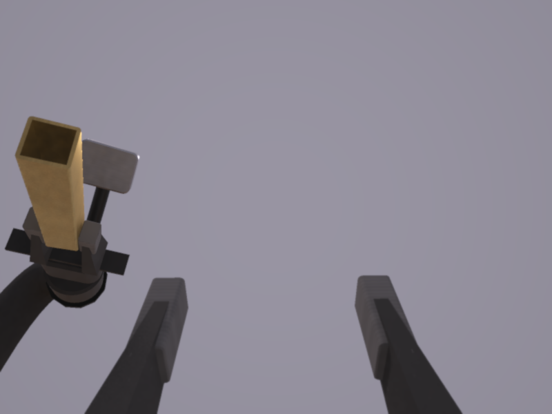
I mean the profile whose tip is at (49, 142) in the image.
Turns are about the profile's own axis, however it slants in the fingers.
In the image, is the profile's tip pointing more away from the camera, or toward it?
toward

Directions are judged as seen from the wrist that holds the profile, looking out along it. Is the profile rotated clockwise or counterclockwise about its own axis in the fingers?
clockwise

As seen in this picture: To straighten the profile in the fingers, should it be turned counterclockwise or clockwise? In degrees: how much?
clockwise, 5°

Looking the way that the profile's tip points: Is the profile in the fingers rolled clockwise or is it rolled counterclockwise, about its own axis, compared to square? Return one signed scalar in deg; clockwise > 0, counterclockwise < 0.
5

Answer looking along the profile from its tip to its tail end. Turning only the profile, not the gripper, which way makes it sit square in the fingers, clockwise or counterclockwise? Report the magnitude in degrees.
clockwise, 5°
